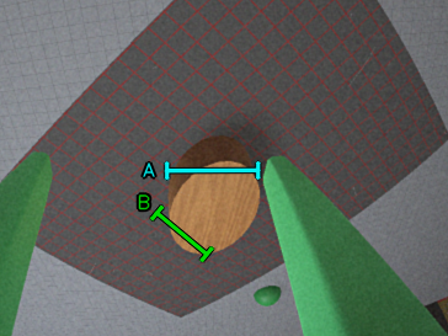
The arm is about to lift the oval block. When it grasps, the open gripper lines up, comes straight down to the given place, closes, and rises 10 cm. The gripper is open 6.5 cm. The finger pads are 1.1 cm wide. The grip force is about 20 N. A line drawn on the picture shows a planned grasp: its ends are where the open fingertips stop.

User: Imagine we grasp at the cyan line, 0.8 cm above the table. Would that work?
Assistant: Yes
